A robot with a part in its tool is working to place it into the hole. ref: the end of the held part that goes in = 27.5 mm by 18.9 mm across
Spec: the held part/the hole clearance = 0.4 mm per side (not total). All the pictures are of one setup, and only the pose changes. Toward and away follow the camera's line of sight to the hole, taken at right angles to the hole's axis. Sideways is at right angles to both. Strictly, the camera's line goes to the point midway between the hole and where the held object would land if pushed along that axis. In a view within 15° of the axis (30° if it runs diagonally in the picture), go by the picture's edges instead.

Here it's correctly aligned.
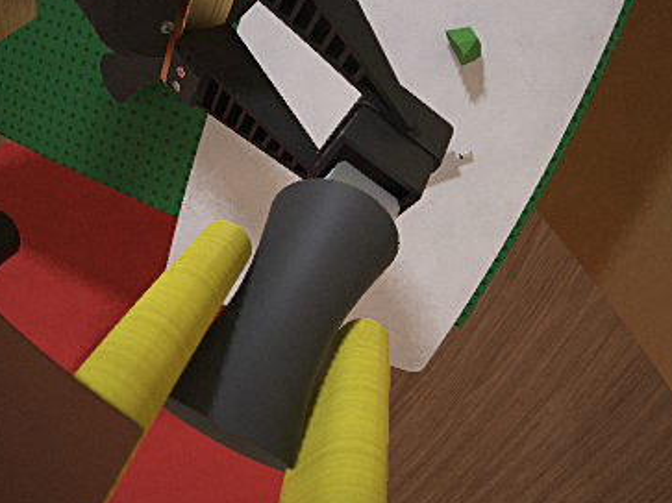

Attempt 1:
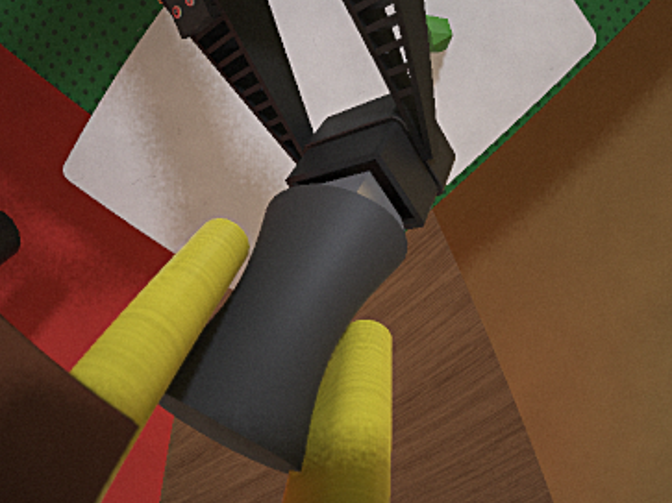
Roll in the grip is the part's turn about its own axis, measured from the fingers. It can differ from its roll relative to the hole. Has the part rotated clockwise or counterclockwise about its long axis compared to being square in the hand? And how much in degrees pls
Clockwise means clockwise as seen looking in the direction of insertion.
Clockwise, 24°
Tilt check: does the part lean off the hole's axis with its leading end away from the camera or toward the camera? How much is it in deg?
Away, 1°
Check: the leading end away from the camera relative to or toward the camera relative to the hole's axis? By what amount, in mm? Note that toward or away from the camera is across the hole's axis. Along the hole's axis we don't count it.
0 mm
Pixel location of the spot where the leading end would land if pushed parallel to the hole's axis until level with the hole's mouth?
[351, 202]

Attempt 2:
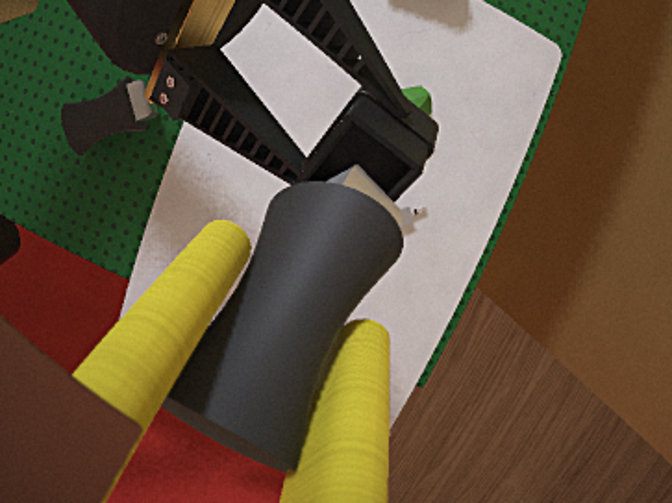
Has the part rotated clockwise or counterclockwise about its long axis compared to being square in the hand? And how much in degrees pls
Clockwise, 13°
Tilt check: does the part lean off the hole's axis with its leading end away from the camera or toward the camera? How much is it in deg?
Toward, 15°
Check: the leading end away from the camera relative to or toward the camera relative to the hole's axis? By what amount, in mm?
Away, 2 mm
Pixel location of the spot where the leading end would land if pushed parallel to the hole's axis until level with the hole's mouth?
[355, 189]

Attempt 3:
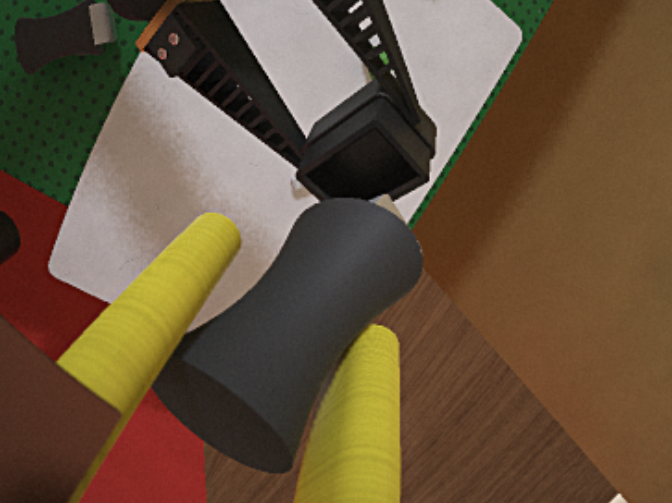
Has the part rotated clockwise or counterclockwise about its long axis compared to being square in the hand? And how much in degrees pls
Clockwise, 16°
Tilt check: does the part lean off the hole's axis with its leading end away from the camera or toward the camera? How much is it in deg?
Away, 4°
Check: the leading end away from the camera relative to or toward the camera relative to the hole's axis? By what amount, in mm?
Away, 6 mm
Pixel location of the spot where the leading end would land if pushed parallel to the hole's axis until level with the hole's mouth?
[378, 197]
